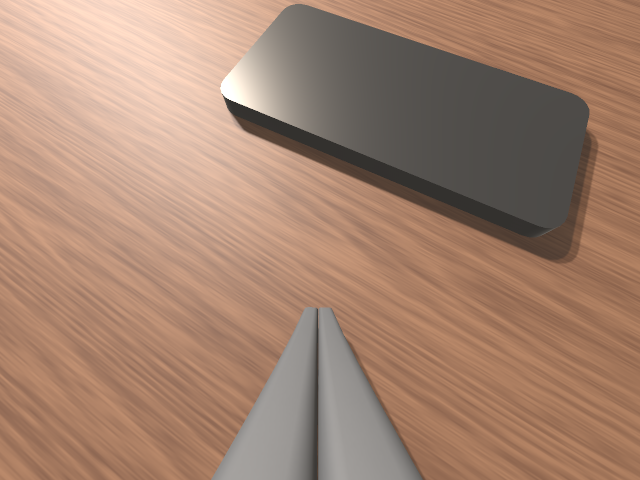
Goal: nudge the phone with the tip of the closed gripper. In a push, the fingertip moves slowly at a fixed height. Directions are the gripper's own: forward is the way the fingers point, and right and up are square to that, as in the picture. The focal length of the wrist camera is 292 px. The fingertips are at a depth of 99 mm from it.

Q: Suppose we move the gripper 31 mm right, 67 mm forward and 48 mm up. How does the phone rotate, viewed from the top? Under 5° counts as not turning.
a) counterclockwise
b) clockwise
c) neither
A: c

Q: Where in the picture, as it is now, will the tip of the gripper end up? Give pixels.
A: (390, 122)

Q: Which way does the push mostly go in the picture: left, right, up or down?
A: up

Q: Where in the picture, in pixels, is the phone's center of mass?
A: (399, 104)
